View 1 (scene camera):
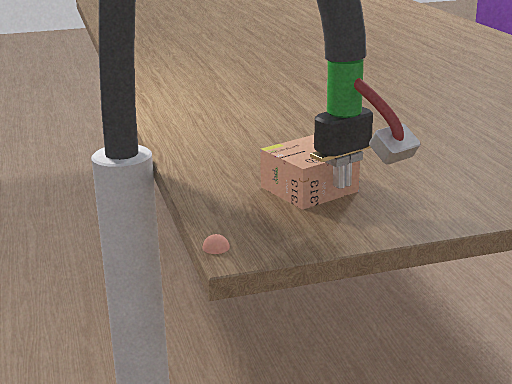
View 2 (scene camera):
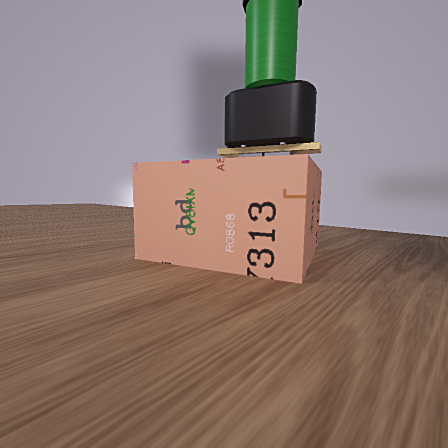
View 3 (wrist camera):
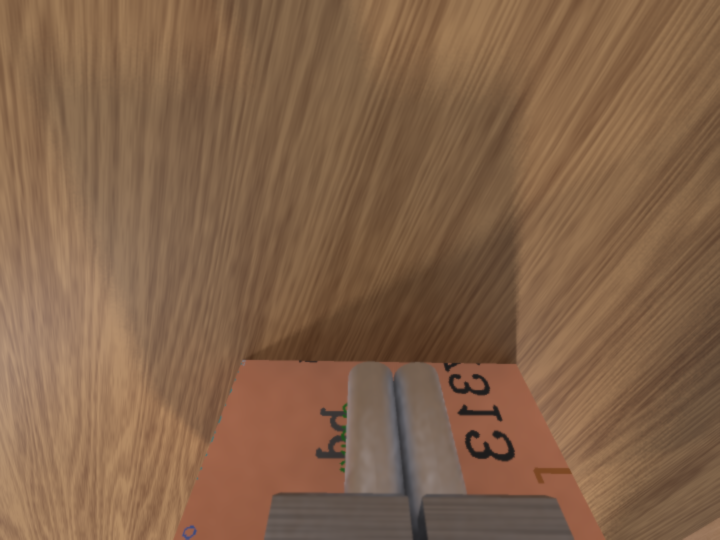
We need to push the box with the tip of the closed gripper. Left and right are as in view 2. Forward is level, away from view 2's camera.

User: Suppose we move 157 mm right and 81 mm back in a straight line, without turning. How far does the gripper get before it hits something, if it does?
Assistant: All the way
